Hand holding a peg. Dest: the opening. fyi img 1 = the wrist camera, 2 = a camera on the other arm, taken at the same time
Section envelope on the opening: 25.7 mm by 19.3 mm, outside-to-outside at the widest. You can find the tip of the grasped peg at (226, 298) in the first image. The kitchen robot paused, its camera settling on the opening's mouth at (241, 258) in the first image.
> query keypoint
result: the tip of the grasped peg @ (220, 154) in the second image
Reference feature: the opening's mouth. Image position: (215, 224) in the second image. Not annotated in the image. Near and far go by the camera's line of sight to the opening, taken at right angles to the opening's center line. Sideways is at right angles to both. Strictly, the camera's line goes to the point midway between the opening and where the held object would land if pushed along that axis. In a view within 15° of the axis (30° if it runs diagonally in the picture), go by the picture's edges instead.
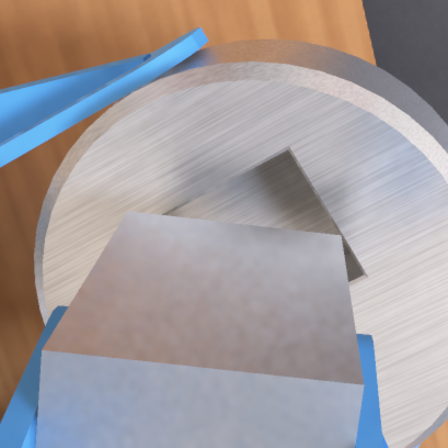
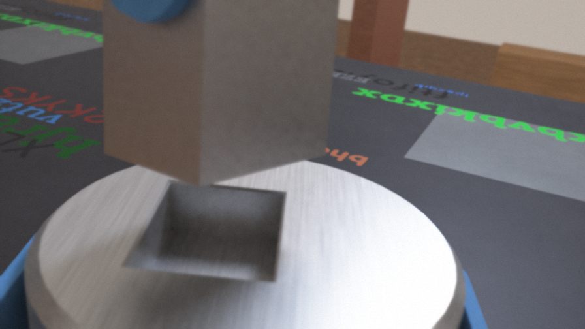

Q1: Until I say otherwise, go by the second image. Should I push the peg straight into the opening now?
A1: Not yet. Swing the peg's rear end 9° to the near side, pivoting on its tip. Twist it 37° counterclockwise, as seen from its rear end. Then push it straight in.

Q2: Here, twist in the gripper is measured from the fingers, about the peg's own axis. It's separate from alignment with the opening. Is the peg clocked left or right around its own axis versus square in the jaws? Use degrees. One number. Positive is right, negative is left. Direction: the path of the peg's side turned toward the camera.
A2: -1
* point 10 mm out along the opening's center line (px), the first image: (227, 291)
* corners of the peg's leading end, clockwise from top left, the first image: (127, 211), (341, 235), (321, 382), (115, 360)
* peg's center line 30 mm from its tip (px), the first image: (203, 417)
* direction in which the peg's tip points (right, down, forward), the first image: [-0.01, -0.23, 0.97]
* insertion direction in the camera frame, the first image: [0.11, -0.33, 0.94]
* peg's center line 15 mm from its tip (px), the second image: (224, 47)
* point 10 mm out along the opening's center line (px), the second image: (218, 163)
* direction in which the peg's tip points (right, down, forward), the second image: [-0.07, 0.96, 0.26]
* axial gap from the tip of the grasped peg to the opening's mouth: 11.4 mm
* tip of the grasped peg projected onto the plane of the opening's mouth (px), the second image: (216, 224)
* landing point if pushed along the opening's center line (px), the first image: (242, 259)
